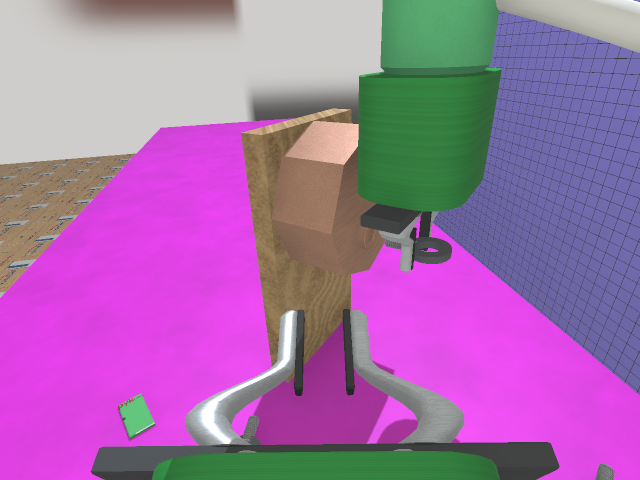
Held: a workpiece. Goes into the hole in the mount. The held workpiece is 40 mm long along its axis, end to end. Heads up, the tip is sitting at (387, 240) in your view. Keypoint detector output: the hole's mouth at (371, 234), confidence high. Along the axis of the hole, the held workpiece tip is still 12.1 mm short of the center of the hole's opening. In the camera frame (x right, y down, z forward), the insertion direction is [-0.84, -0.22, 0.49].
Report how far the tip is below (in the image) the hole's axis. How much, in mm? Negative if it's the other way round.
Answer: 2
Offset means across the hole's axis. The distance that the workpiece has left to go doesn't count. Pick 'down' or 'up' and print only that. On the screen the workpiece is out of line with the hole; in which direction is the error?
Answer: down
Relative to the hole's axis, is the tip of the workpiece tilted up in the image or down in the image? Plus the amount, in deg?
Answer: down, 1°
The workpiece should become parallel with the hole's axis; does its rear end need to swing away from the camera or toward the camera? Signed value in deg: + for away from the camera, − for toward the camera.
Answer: 2
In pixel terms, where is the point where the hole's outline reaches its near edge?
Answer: (369, 233)
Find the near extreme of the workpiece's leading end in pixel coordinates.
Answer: (385, 240)
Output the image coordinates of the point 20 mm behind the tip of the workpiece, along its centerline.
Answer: (417, 247)
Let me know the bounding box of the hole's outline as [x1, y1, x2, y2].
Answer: [368, 227, 374, 241]
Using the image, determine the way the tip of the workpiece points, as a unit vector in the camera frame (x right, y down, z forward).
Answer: [-0.83, -0.20, 0.52]
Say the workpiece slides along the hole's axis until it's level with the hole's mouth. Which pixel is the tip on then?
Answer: (370, 236)
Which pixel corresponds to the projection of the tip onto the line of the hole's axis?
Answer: (389, 238)
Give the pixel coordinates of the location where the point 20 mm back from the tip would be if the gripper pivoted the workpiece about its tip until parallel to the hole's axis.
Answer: (417, 248)
